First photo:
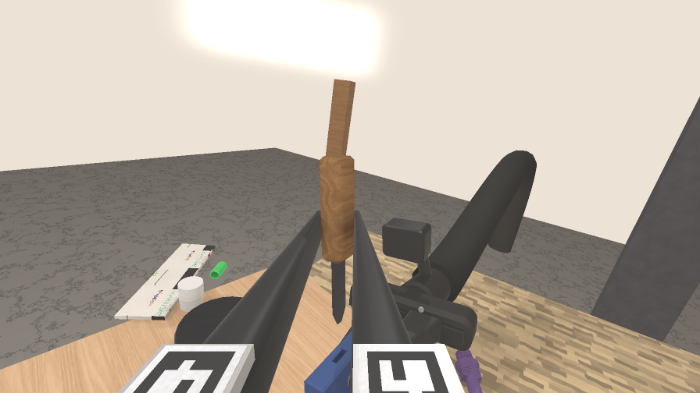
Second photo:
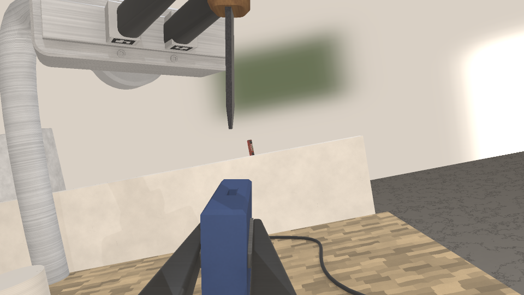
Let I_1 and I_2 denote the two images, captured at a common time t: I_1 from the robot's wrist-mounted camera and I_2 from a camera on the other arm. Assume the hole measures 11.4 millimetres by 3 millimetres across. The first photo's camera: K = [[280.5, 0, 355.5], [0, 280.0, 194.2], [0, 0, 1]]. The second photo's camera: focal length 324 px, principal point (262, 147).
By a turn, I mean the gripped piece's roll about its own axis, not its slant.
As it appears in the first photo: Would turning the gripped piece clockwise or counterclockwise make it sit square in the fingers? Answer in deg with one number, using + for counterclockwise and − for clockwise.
32

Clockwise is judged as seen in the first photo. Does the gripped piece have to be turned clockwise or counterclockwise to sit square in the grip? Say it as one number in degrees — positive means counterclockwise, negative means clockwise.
32
